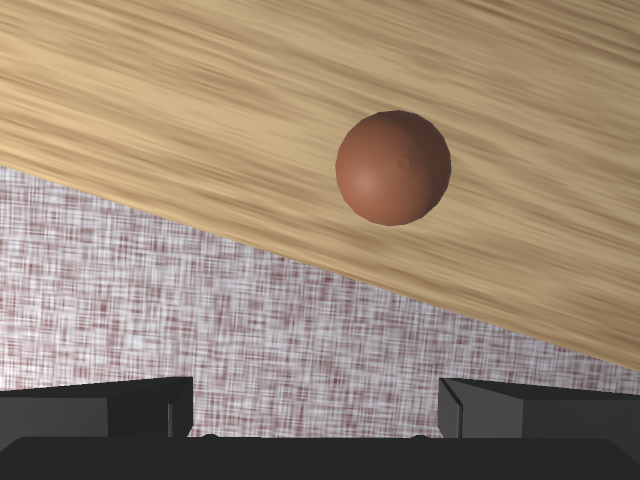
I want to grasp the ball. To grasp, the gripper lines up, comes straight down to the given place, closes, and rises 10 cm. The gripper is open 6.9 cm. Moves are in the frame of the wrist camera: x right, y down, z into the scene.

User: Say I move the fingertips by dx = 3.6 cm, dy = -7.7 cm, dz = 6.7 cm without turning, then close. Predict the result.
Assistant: It slips out of the fingers as they lift.

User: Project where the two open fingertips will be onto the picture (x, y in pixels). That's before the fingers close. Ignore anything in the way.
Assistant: (320, 167) and (477, 168)

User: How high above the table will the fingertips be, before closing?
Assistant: 4.7 cm
